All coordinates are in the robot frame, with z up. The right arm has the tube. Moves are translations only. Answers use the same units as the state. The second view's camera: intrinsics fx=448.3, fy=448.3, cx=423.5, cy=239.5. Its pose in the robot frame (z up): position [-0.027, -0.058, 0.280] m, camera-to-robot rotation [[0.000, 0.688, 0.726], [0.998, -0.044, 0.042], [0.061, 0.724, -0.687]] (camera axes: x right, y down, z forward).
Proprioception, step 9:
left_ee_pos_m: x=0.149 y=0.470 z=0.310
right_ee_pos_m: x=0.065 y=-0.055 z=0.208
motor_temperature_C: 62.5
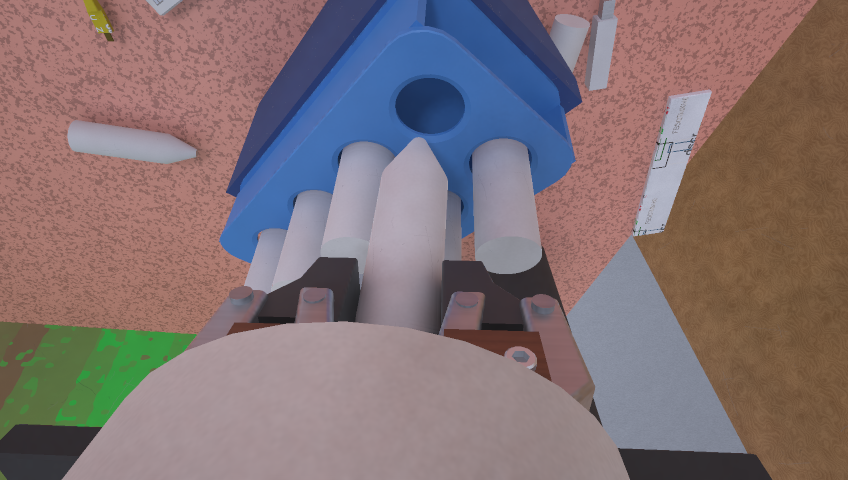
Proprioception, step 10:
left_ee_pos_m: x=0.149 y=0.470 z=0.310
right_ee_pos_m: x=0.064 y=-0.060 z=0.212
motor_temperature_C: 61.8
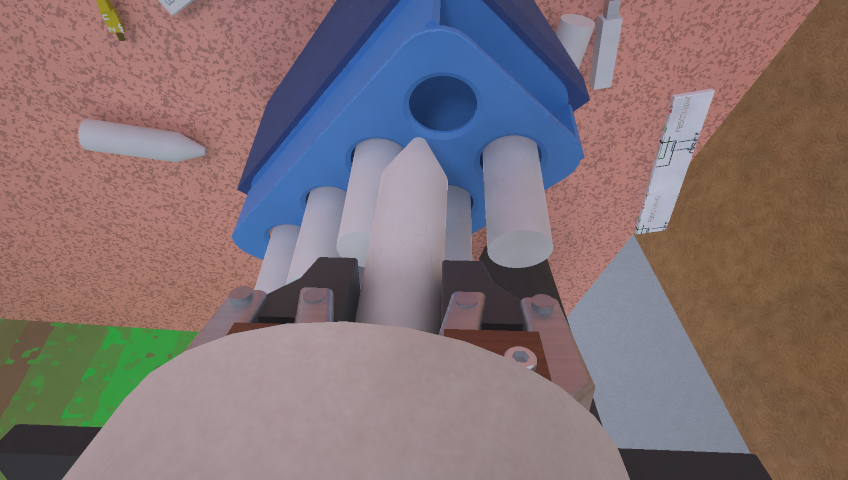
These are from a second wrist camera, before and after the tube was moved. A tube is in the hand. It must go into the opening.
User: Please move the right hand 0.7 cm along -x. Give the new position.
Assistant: x=0.057 y=-0.060 z=0.212

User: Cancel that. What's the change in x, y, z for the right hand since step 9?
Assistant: x=-0.001 y=-0.005 z=0.004
